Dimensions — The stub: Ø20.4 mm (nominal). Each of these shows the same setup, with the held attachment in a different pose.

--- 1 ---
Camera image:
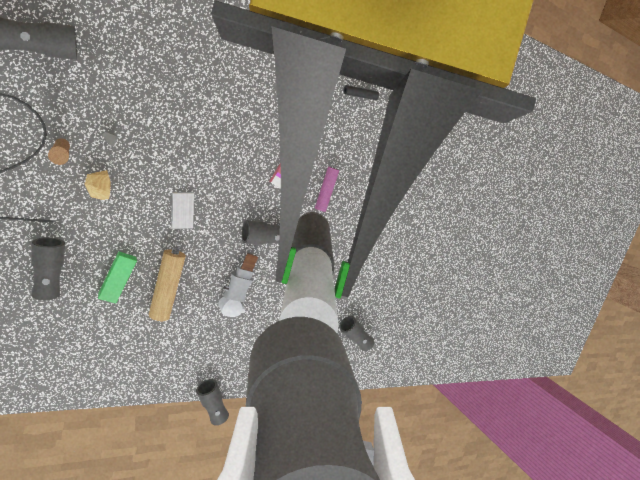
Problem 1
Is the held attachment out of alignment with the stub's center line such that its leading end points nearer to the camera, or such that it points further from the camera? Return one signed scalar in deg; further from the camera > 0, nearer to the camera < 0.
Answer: 0
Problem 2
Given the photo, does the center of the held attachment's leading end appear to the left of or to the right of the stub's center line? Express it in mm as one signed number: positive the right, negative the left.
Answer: -2.5
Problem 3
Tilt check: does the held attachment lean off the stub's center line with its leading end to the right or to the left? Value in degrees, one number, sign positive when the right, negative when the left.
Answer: -6

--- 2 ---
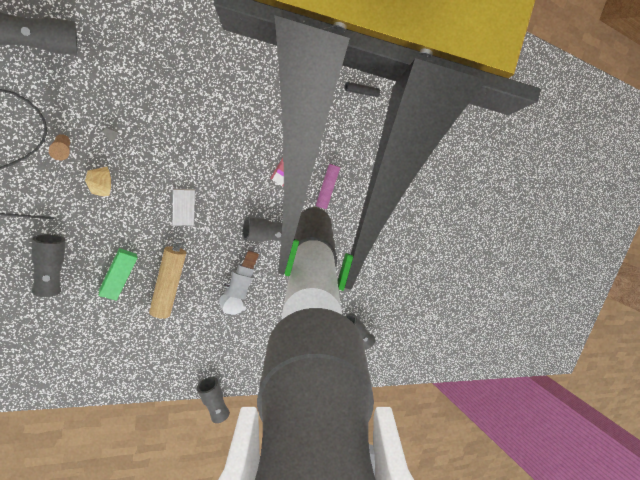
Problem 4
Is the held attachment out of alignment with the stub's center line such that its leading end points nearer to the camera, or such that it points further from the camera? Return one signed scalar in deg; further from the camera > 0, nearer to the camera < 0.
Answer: -5
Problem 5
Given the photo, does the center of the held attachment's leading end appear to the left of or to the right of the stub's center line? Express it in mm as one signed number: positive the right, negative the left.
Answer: +1.2
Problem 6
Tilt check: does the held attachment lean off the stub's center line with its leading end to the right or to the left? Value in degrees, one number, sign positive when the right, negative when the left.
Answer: 0

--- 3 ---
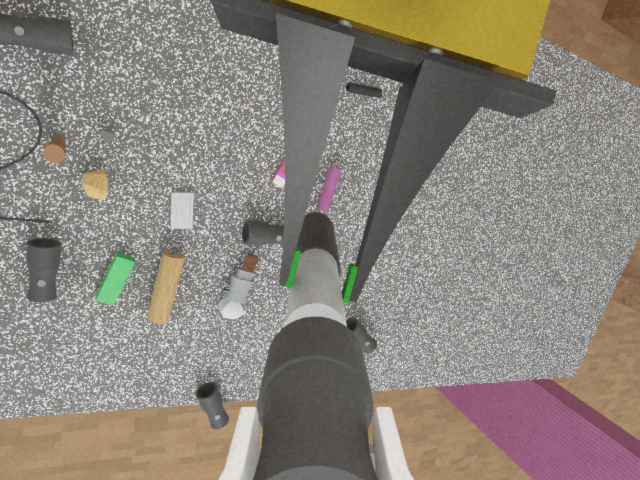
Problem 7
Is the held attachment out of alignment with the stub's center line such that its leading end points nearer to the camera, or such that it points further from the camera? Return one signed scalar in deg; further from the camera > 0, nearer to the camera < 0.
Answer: 0
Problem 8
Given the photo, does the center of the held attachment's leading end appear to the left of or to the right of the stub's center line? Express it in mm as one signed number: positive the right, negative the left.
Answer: 0.0
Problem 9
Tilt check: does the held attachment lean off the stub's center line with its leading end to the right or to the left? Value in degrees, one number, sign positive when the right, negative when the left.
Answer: 0

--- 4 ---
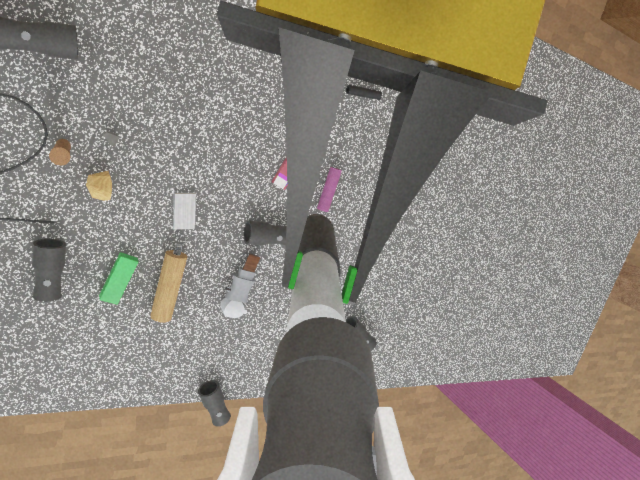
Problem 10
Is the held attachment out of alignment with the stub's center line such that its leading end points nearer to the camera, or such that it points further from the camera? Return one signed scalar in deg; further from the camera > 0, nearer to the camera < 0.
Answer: +1
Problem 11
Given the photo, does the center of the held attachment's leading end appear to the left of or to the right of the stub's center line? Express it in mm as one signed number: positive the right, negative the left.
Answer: +2.0
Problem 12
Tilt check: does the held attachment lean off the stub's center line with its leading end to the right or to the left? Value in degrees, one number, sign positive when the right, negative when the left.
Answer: +3

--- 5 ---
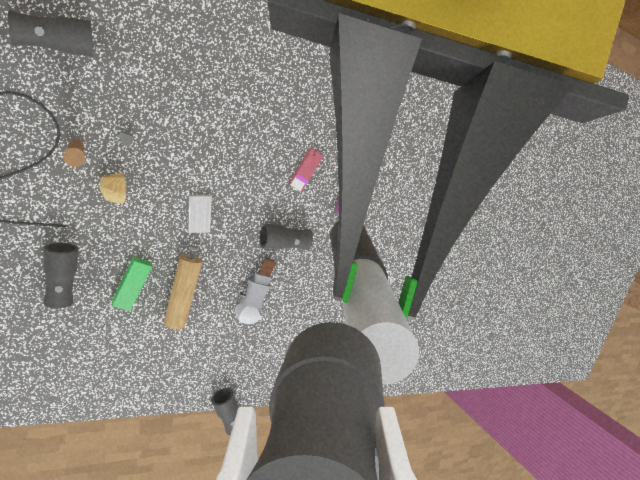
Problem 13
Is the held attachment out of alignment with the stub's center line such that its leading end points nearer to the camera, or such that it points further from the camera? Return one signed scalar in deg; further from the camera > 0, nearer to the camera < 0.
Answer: +4
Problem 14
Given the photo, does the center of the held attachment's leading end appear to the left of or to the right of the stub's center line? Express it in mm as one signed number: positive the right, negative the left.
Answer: -15.7
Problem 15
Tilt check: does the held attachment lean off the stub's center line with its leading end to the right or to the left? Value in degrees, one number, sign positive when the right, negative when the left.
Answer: +5

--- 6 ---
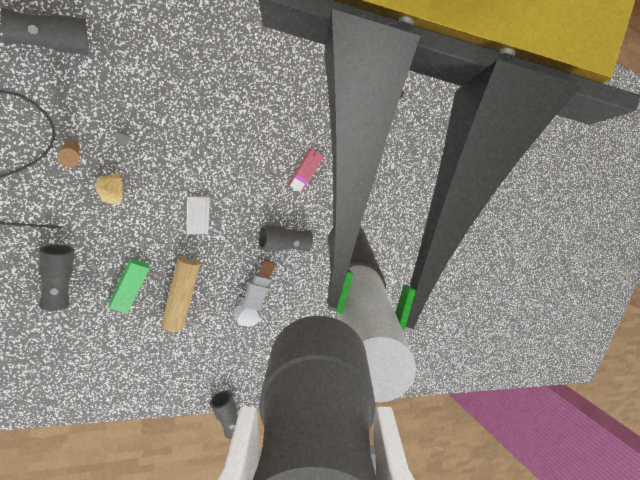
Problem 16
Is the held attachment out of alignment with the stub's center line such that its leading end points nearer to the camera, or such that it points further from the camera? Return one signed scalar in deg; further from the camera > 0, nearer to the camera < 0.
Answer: 0
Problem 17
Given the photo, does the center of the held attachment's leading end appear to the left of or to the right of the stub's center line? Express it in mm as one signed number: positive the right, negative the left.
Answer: -16.7
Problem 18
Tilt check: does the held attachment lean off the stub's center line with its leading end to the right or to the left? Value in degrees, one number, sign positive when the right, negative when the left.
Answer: +1

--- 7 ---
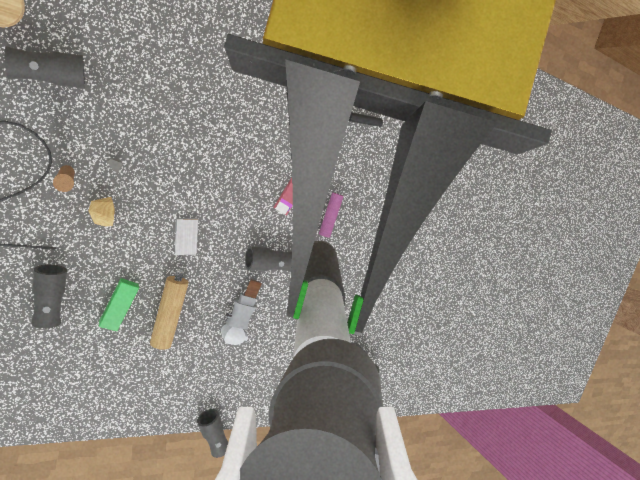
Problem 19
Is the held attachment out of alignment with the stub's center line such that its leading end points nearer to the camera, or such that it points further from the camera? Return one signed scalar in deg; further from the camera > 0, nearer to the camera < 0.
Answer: +10
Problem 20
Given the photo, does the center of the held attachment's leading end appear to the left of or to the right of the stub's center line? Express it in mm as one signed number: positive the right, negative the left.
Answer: +2.4
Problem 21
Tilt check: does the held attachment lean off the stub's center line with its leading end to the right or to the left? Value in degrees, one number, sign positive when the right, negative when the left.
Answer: +5

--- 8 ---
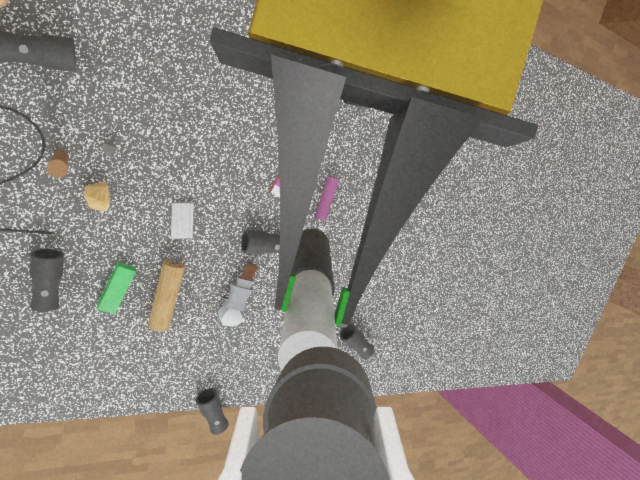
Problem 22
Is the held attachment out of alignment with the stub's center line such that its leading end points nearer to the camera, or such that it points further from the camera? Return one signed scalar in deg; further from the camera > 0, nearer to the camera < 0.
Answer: +17
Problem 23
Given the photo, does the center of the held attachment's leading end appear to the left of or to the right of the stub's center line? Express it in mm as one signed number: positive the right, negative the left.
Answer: +4.7
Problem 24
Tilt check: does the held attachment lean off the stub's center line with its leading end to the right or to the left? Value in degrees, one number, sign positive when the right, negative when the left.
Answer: +3
